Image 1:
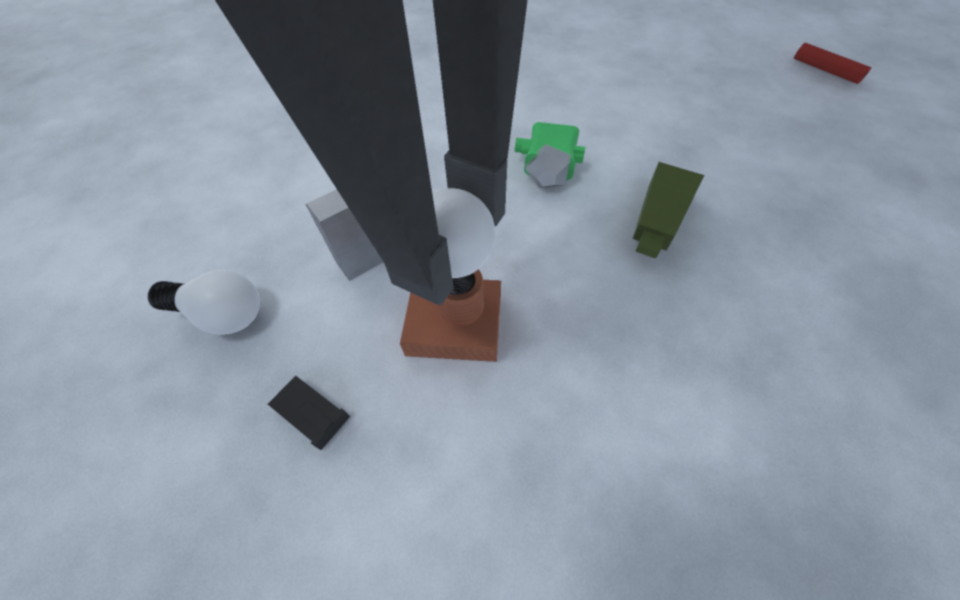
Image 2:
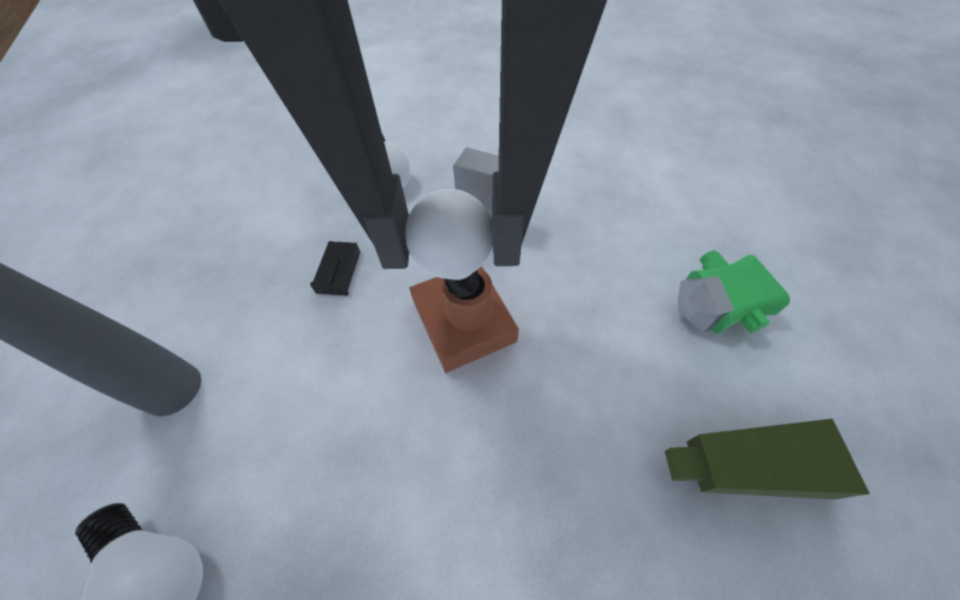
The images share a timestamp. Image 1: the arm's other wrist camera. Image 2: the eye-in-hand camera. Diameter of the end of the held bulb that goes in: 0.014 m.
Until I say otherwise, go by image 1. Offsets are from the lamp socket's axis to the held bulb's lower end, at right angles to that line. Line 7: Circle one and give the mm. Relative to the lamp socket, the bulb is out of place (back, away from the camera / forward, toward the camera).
Forward, toward the camera, 1.6 mm
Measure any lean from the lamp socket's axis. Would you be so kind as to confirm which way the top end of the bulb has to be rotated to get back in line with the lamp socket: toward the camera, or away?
Away
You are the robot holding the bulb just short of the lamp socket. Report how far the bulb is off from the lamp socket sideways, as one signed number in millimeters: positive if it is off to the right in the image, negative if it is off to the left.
-0.7 mm
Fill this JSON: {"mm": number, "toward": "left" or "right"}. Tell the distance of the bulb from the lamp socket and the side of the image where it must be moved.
{"mm": 0.7, "toward": "right"}
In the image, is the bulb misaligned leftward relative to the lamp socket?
Yes
